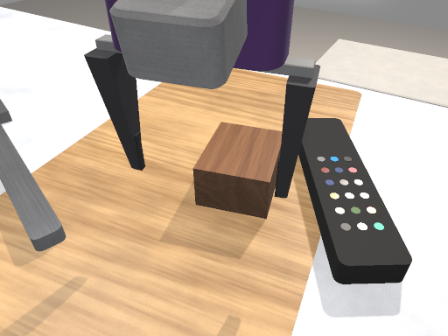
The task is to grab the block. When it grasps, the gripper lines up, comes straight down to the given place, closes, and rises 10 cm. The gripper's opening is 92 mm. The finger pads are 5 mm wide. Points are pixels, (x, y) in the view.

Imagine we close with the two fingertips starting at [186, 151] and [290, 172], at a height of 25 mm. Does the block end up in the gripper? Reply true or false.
true
